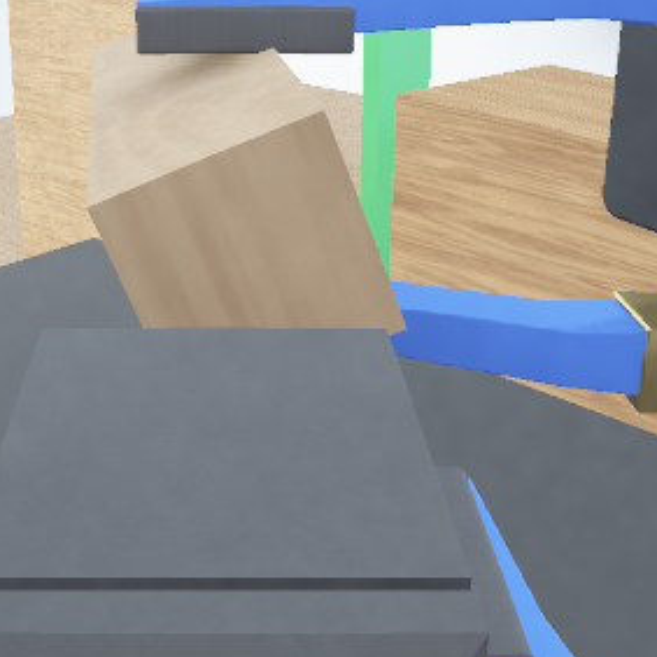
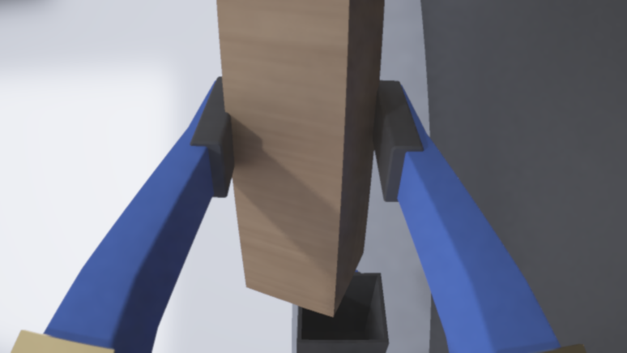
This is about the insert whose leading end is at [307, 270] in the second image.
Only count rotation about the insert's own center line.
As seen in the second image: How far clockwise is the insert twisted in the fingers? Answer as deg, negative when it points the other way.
+22.3

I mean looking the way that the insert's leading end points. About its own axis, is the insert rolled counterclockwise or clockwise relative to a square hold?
clockwise

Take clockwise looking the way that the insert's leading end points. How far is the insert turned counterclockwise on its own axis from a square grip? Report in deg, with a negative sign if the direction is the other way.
-22.3
